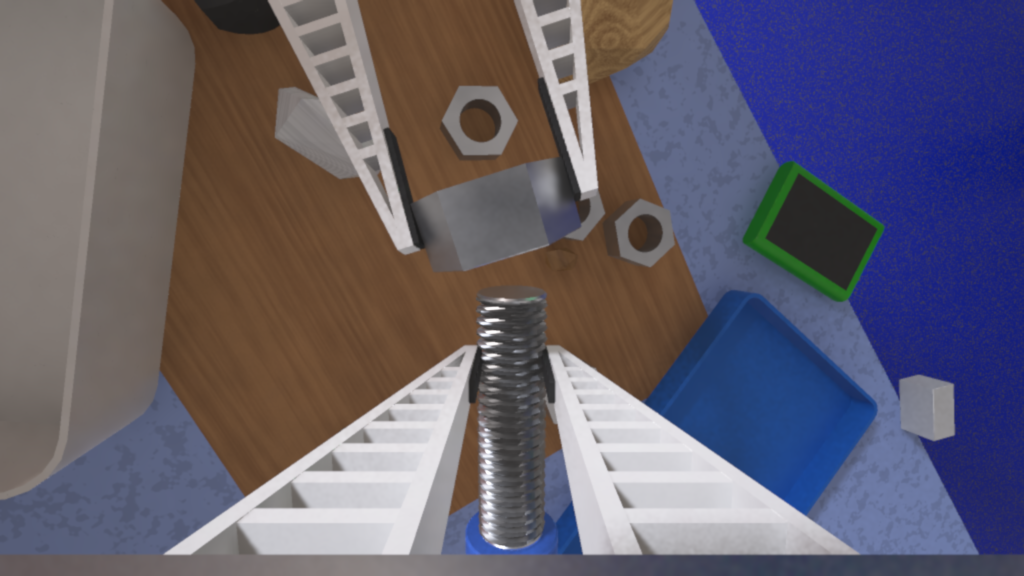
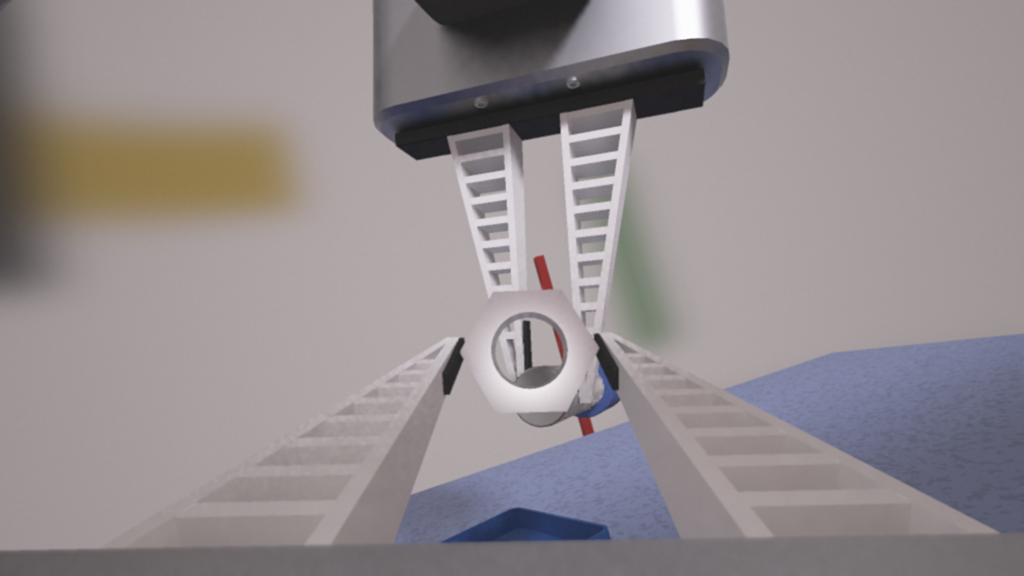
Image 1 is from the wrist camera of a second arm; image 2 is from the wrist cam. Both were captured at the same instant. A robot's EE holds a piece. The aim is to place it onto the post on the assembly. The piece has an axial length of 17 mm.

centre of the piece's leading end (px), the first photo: (507, 250)
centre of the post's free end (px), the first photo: (511, 291)
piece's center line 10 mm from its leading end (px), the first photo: (494, 209)
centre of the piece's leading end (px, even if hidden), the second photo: (529, 351)
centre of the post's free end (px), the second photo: (539, 396)
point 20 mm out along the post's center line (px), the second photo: (519, 400)
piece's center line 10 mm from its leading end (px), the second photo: (529, 350)
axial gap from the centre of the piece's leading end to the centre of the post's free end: 1.3 cm
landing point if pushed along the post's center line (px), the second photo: (541, 352)
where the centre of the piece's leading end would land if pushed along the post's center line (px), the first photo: (507, 303)

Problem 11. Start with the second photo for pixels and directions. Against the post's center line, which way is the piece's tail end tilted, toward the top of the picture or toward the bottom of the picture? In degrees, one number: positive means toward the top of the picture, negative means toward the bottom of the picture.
-1

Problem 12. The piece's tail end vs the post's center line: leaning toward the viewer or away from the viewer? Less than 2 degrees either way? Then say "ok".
toward

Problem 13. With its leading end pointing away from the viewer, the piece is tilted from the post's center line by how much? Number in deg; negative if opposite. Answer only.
17

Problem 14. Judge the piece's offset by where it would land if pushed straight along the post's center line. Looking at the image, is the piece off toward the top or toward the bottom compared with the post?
It's off toward the top of the image.

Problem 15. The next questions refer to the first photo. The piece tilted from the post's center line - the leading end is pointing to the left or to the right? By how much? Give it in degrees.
17 degrees right

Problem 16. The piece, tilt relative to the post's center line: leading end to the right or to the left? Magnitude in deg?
17 degrees right
